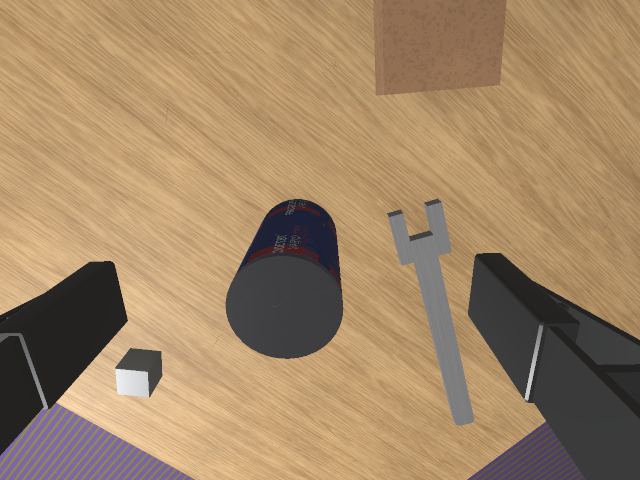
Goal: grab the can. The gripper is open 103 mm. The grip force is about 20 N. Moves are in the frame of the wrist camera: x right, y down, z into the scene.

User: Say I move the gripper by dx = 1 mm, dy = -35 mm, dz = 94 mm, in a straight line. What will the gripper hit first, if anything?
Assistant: Nothing

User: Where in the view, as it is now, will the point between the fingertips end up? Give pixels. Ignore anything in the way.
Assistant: (308, 202)

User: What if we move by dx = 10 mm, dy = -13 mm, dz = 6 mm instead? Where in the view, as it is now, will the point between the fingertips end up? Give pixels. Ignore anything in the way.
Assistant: (328, 244)

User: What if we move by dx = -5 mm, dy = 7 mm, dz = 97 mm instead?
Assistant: (297, 279)

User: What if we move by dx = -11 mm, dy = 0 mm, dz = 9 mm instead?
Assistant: (261, 285)

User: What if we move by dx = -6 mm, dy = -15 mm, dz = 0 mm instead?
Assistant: (274, 236)
